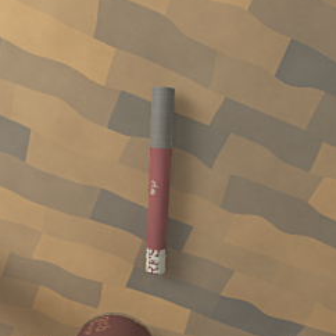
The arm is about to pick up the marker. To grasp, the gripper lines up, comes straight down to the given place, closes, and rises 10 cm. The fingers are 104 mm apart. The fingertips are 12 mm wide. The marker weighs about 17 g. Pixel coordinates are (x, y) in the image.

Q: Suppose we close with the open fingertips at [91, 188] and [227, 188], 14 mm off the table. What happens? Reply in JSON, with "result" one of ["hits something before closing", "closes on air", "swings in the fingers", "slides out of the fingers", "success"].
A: {"result": "slides out of the fingers"}
